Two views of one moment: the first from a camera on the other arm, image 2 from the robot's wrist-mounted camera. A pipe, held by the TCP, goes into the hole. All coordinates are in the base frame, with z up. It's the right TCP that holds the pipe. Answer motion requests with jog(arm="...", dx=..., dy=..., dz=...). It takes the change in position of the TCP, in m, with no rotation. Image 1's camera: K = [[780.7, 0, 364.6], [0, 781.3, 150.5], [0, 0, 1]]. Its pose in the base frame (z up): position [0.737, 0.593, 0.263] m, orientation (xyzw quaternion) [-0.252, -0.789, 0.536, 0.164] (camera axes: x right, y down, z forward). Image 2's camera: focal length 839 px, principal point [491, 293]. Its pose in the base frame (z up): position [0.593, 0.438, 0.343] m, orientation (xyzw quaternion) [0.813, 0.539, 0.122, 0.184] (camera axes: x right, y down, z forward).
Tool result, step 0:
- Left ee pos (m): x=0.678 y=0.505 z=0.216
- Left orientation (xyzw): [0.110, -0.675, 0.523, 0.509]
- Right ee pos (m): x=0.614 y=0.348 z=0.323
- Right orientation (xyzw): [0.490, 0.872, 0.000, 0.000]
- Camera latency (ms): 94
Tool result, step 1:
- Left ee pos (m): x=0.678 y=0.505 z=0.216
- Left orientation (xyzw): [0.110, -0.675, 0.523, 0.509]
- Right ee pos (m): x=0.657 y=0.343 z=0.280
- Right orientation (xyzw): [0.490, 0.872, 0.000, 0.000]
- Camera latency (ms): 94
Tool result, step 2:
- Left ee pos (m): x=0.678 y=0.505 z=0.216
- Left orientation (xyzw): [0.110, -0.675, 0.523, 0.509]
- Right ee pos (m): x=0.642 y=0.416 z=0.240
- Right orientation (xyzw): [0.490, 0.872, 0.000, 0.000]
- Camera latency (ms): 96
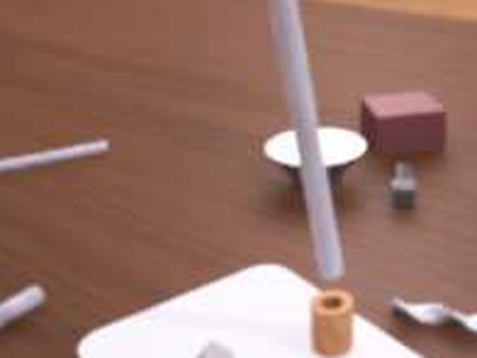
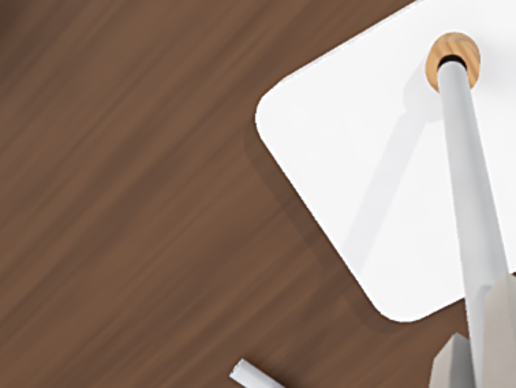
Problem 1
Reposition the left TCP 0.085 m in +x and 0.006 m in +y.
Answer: jog(arm="left", dx=0.085, dy=0.006, dz=0.000)
